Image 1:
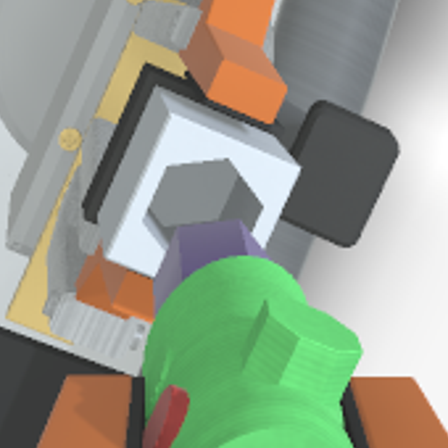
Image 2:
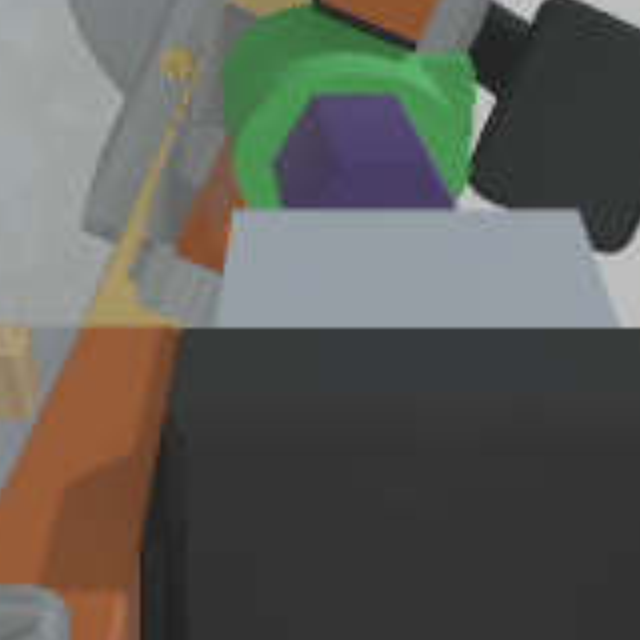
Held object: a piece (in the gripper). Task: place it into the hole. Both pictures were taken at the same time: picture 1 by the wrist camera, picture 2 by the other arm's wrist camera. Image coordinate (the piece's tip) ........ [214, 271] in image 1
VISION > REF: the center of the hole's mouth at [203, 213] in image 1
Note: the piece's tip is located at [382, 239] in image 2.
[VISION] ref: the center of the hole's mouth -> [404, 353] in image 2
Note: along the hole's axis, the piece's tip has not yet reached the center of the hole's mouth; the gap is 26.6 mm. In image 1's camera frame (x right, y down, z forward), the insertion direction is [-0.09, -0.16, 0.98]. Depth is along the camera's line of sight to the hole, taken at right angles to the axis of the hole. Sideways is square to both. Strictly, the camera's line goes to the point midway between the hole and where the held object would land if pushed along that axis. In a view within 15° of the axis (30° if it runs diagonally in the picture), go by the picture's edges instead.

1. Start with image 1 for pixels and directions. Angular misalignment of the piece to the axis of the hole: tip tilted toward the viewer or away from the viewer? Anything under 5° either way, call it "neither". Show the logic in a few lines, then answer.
Tip at [214, 271]
30 mm back along its center line: [231, 383]
If it were straight, that would be at [252, 361]
The difference has a component of 11.7 px away from the viewer
At about 10.15 px/mm, that's 11.7 / 10.15 = 1.2 mm
Its back end leans asin(1.2 / 30) = 2° that way, so its tip points toward the viewer
=> neither
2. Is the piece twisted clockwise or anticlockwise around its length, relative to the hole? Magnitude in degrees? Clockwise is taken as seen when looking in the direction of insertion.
anticlockwise, 1°
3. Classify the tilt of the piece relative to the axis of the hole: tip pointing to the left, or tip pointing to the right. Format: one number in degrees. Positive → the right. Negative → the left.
5
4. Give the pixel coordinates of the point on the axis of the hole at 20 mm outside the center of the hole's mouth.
[221, 254]
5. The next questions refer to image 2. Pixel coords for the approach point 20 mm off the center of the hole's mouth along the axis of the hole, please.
[395, 249]
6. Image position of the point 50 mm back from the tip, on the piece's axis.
[325, 90]
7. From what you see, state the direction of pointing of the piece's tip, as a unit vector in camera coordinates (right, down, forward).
[0.09, 0.16, -0.98]
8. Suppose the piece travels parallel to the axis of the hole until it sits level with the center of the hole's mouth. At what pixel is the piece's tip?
[391, 375]
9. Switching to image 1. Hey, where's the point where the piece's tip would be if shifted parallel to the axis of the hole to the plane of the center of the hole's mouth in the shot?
[190, 215]
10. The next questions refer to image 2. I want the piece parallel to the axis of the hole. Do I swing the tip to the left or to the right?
left
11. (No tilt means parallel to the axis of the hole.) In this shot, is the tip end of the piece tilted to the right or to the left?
It's tilted to the right.
